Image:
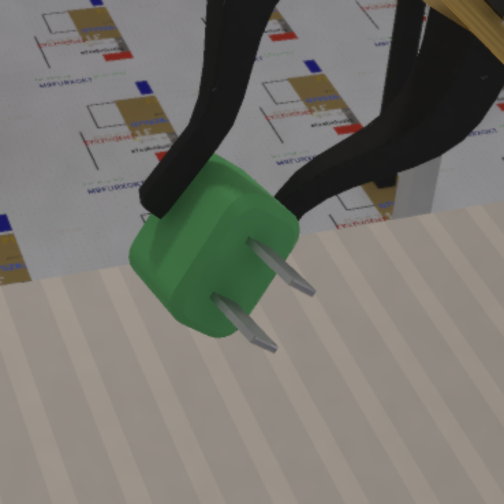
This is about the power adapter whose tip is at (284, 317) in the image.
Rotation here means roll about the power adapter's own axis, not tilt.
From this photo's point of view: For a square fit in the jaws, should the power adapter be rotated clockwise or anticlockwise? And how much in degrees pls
Clockwise, 5°
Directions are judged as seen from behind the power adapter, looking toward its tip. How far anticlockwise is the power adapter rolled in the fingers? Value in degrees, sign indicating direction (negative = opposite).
-5
